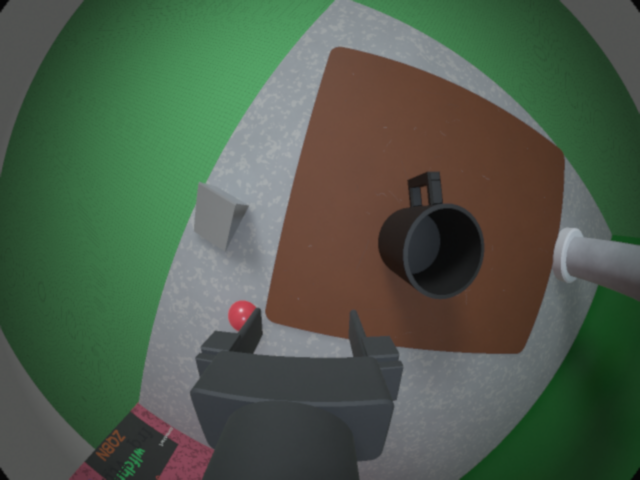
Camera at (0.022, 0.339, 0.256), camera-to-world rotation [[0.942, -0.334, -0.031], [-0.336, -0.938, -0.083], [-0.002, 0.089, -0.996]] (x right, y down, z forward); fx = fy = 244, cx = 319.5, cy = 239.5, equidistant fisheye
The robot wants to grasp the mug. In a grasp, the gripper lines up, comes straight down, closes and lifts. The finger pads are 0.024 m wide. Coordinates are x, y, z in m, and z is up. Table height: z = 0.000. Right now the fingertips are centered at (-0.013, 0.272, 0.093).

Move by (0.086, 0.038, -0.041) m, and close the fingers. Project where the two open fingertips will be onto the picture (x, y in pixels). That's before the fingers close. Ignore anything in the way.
(351, 230) and (421, 232)

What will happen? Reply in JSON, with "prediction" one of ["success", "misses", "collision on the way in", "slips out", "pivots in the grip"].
{"prediction": "success"}

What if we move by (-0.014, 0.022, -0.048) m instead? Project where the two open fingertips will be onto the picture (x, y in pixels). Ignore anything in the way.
(252, 283) and (320, 285)

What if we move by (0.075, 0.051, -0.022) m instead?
(335, 220) and (413, 222)
